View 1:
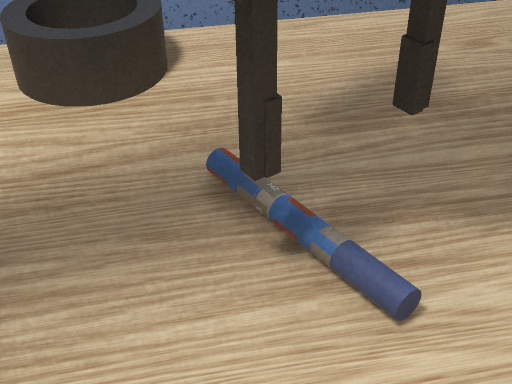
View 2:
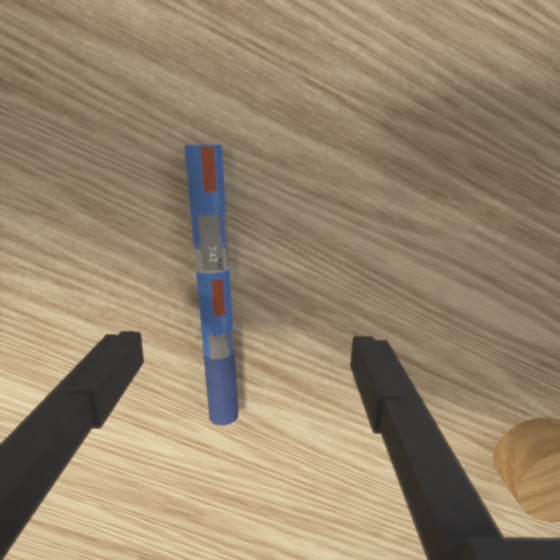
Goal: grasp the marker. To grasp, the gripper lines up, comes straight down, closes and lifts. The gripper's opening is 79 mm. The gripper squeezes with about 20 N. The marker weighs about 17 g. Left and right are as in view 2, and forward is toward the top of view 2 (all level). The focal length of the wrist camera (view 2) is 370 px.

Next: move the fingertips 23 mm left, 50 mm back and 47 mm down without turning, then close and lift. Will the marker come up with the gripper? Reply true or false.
true

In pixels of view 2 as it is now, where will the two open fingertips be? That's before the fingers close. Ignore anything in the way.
(140, 387) and (286, 390)

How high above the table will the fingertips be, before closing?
6 mm

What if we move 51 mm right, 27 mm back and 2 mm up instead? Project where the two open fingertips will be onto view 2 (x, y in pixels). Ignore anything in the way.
(276, 410) and (473, 413)

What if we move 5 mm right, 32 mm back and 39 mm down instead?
(187, 367) and (343, 370)

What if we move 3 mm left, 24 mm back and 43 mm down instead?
(172, 348) and (327, 351)
